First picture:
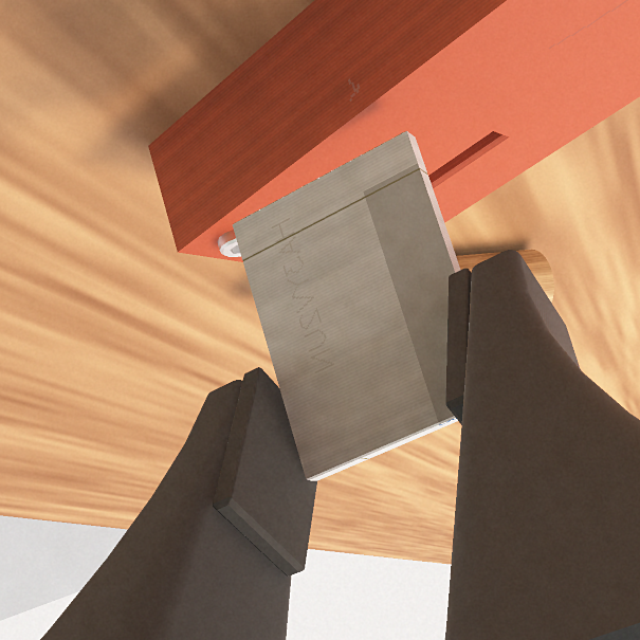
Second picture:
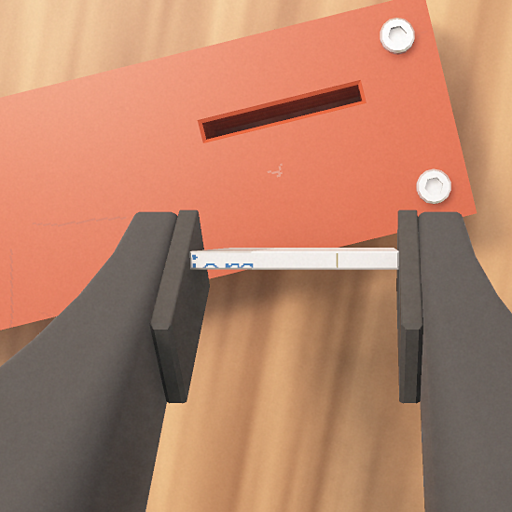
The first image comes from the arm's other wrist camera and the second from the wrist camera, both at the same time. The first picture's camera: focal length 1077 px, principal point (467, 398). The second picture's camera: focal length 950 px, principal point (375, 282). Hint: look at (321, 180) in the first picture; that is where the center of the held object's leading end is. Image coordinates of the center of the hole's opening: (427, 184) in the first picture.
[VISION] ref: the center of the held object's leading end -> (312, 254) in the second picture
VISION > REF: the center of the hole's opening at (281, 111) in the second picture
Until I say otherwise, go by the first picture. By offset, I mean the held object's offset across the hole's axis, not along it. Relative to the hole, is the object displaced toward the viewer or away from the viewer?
Toward the viewer

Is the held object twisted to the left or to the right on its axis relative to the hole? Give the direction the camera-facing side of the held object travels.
right
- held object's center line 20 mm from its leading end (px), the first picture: (371, 340)
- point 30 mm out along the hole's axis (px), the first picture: (499, 394)
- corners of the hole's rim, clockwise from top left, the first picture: (356, 227), (492, 134), (503, 138), (368, 229)
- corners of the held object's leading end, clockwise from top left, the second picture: (231, 247), (393, 247), (393, 261), (231, 261)
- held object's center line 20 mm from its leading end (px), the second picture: (302, 257)
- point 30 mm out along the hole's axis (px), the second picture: (257, 79)
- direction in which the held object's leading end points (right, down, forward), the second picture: [0.00, -0.05, 1.00]
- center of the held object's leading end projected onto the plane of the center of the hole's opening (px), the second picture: (314, 254)
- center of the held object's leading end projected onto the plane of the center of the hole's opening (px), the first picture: (311, 149)
